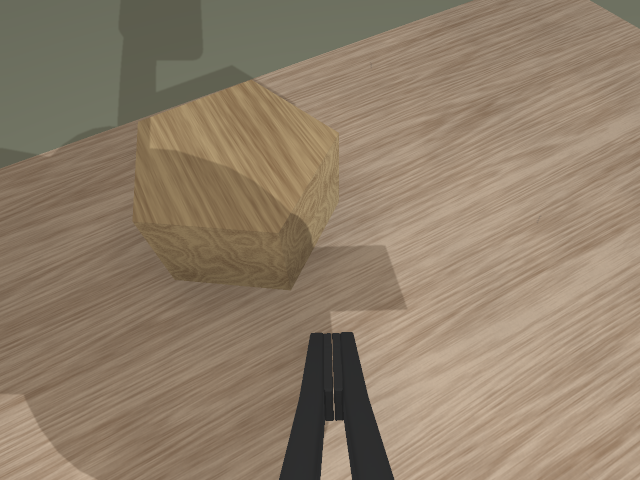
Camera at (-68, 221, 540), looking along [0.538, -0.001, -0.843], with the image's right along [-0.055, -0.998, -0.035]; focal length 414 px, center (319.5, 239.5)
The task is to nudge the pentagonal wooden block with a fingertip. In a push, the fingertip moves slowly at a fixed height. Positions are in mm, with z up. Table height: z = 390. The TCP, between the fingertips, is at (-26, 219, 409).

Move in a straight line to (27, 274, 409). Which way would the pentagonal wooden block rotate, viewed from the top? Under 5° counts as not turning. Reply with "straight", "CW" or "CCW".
CW

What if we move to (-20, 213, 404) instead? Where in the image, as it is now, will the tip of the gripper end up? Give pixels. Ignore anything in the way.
(349, 333)

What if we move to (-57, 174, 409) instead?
(500, 444)
